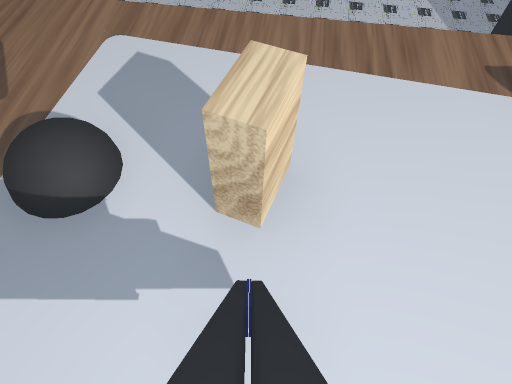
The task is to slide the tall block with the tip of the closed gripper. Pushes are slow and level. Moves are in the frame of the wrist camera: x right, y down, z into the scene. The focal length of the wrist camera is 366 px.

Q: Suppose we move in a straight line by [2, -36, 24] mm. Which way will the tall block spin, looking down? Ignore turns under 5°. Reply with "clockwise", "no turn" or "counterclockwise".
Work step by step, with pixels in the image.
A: The push goes from [248, 292] to [254, 202].
In the image, it goes mostly up.
The center of mass is at [256, 143]. Projected to the push's height, it's at [255, 171].
The push's line passes through the center of mass.
Pushing up, through the center of mass, slides it with almost no turn.
Answer: no turn

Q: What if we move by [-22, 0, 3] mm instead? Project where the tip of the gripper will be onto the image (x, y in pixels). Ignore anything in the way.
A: [196, 290]

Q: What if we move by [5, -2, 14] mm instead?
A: [261, 279]
